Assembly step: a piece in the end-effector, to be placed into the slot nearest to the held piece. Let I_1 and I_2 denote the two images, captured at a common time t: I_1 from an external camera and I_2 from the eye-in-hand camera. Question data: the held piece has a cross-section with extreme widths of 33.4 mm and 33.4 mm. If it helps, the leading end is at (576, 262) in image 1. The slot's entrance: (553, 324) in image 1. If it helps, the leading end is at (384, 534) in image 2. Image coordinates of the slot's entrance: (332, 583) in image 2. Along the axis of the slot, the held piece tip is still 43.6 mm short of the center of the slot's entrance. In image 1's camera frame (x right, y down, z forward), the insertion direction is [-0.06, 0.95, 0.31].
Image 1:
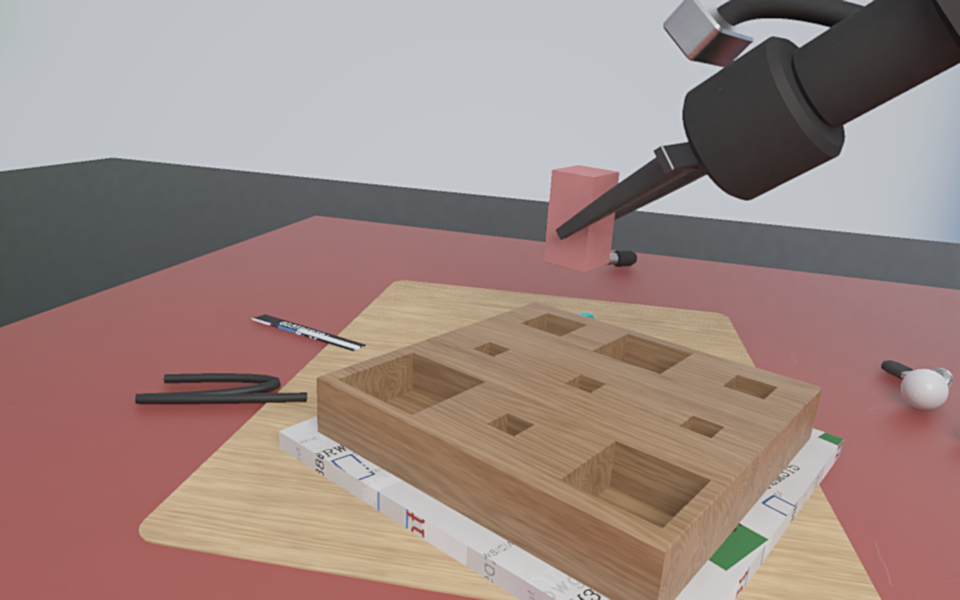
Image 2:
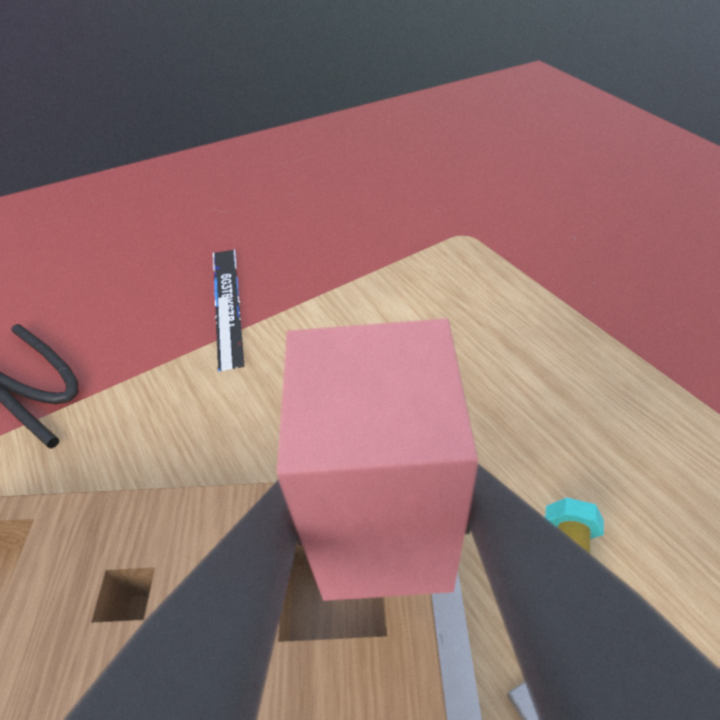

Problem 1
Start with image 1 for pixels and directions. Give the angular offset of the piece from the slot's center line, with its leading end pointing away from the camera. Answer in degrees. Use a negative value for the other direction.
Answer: 2.3
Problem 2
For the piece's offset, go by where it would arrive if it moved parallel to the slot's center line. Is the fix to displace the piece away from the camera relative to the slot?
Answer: No
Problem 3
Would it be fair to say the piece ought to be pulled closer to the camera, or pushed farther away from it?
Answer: pulled
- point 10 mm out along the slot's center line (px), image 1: (555, 311)
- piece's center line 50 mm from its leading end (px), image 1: (583, 193)
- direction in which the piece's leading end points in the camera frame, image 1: [-0.05, 0.94, 0.35]
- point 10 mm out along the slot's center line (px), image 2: (330, 572)
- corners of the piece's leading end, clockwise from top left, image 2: (324, 483), (436, 475), (453, 592), (323, 600)
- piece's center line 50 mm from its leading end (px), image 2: (375, 433)
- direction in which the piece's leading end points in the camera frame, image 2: [0.07, 0.66, 0.75]
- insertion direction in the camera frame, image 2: [0.03, 0.67, 0.74]
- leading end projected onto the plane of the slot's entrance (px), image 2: (384, 590)
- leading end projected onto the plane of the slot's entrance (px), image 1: (570, 319)
